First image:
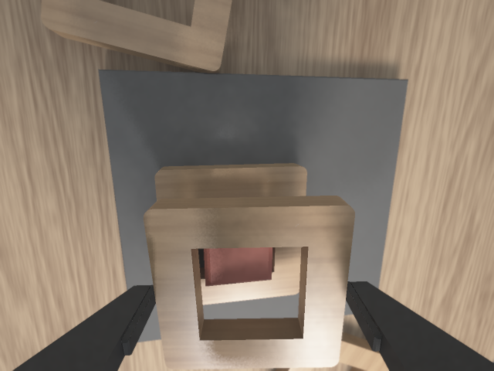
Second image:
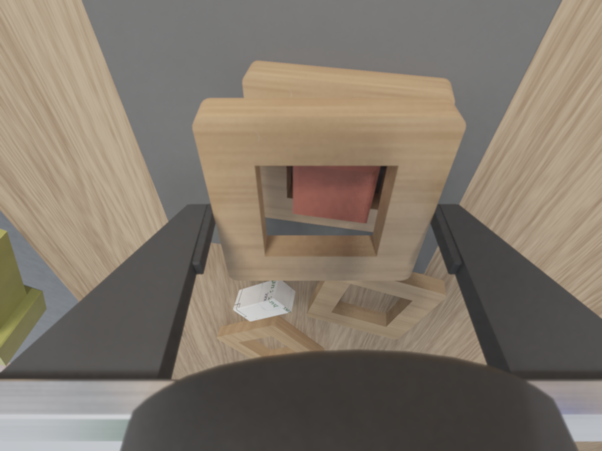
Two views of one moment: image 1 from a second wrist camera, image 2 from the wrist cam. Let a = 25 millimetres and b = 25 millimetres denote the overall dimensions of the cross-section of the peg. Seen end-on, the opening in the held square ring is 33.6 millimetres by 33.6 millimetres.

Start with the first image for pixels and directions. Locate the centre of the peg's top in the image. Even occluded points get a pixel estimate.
(239, 255)
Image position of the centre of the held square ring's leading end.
(250, 278)
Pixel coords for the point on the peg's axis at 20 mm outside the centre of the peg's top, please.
(249, 291)
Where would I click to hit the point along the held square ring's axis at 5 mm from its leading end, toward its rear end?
(250, 288)
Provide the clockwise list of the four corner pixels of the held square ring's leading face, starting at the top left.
(153, 198), (344, 194), (330, 344), (173, 346)
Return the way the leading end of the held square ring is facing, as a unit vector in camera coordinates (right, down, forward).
[0.00, -0.28, 0.96]
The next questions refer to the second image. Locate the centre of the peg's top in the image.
(332, 195)
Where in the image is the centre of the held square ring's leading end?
(322, 195)
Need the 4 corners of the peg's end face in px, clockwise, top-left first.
(298, 164), (372, 173), (361, 222), (297, 214)
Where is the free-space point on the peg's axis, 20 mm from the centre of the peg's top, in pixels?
(324, 246)
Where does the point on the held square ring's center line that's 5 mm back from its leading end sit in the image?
(322, 207)
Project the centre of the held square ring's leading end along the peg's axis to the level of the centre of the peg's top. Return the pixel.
(324, 181)
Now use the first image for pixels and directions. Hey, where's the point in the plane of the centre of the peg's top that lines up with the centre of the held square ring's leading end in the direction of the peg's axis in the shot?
(247, 268)
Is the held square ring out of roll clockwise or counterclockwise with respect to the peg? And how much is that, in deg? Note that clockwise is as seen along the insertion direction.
1° counterclockwise
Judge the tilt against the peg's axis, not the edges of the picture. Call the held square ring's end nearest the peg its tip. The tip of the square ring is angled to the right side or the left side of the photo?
It is angled to the right side.
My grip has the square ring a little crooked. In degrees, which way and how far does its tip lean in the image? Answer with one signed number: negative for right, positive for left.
-10°
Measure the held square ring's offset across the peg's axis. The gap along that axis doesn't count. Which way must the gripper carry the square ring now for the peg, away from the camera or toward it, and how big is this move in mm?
Toward the camera, 5.9 mm.
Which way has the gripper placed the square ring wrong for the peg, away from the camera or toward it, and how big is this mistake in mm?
Away from the camera, 5.9 mm.
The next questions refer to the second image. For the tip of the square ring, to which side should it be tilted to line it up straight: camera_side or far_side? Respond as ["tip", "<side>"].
["tip", "camera_side"]
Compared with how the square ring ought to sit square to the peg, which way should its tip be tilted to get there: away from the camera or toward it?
Toward it
